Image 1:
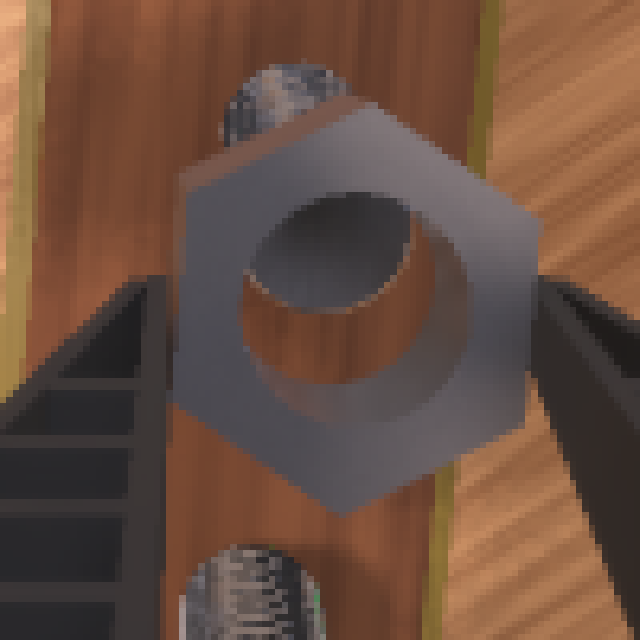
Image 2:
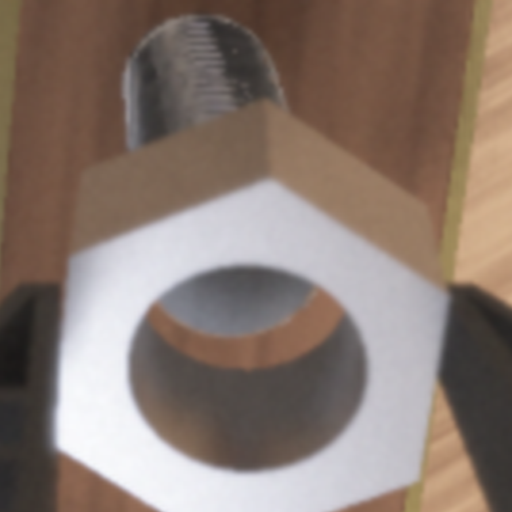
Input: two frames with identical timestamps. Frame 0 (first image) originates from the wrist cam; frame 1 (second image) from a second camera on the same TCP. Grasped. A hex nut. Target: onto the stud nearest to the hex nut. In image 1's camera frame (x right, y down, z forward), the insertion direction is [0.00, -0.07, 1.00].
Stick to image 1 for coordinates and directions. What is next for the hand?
Tilt the hex nut's rear end 4° left and 5° down in the image, pivoting on its leading end. Shift the hex nut 2 mm up in the image. Then push it straight on.
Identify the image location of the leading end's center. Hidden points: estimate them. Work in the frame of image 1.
[330, 278]
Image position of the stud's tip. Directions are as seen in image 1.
[323, 227]
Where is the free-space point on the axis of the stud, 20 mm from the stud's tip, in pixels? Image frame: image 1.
[343, 291]
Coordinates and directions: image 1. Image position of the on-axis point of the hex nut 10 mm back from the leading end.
[349, 300]
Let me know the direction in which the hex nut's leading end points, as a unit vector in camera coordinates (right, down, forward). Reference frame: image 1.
[-0.06, 0.02, 1.00]
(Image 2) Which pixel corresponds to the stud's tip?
[232, 253]
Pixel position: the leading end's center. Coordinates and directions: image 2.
[243, 273]
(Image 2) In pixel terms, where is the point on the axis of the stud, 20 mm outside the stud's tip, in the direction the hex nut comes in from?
[254, 366]
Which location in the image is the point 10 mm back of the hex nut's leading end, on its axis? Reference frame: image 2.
[245, 343]
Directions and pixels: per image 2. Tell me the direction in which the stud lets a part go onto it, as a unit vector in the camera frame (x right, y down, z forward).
[0.00, -0.23, 0.97]
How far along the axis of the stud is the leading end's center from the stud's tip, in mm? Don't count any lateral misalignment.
9 mm
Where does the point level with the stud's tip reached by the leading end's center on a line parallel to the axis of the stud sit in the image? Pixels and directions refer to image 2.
[234, 229]
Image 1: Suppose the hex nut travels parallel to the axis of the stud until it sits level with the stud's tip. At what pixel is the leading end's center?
[322, 251]
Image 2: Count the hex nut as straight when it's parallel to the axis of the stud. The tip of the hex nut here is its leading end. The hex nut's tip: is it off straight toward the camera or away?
Toward, by 5°.
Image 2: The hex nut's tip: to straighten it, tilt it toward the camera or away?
Away, by 5°.
